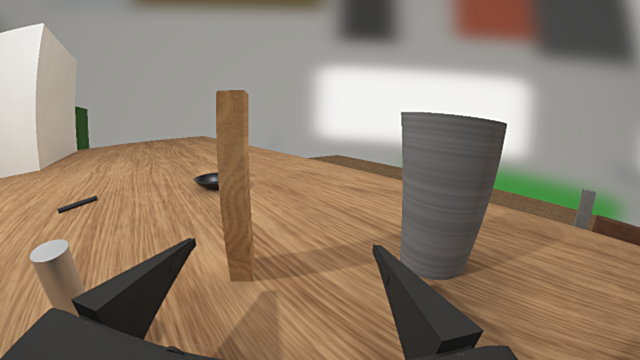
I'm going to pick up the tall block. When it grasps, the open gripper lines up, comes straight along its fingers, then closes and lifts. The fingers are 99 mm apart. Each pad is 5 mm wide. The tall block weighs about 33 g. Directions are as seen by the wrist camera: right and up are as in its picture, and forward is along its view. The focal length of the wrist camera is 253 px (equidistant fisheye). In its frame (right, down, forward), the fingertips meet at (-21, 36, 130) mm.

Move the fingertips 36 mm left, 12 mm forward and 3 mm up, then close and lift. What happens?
The fingers miss it, and close on air.
